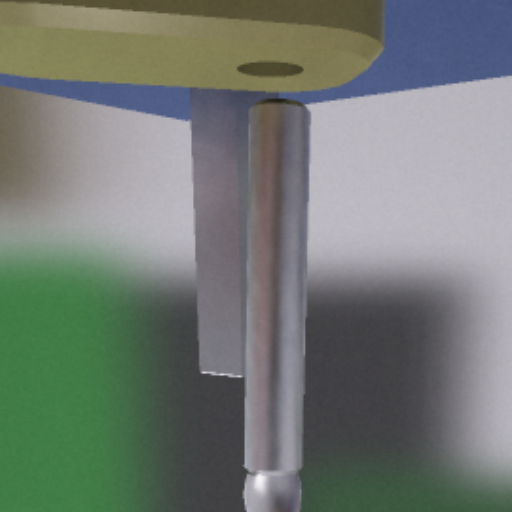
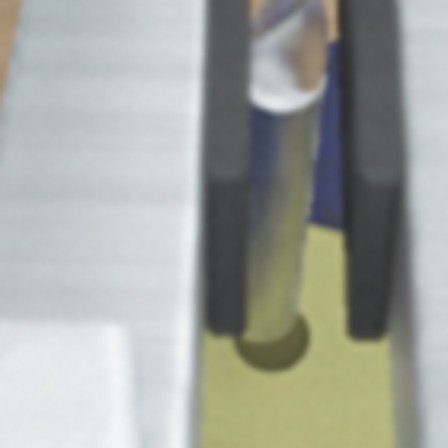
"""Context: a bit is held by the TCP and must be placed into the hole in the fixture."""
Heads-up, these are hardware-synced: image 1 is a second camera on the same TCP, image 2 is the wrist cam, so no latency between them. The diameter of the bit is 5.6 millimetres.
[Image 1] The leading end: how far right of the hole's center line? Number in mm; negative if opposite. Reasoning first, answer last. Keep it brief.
Leading end at [280, 105], hole at [270, 69]
Gap along the axis ≈ 2.9 mm
Pushed straight in, it lands at [279, 70]
Its miss has a component of 9.3 px right
Scale that way ≈ 11.23 px/mm
Offset = 9.3 / 11.23 = 0.8 mm
=> 0.8
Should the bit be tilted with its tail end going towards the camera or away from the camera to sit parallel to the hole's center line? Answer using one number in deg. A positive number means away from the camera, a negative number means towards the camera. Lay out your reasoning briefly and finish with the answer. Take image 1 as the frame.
Leading end at [280, 105]
30 mm back along its center line: [273, 435]
If it were straight, that would be at [283, 430]
The difference has a component of 5.7 px towards the camera
At about 2.14 px/mm, that's 5.7 / 2.14 = 2.7 mm
Its tail end leans asin(2.7 / 30) = 5° that way, so its leading end points away from the camera
=> 5
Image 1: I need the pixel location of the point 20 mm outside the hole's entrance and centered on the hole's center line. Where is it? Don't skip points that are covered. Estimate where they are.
[273, 298]
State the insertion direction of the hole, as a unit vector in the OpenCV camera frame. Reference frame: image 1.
[0.00, -0.97, -0.24]
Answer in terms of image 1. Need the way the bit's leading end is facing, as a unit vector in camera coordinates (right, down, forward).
[0.03, -0.99, -0.15]
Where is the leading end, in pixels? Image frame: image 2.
[260, 308]
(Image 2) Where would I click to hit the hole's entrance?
[271, 335]
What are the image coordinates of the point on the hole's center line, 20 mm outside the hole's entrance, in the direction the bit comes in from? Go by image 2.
[275, 181]
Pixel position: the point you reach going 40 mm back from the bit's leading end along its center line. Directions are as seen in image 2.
[286, 7]
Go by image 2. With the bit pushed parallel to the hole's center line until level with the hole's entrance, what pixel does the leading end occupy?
[260, 329]
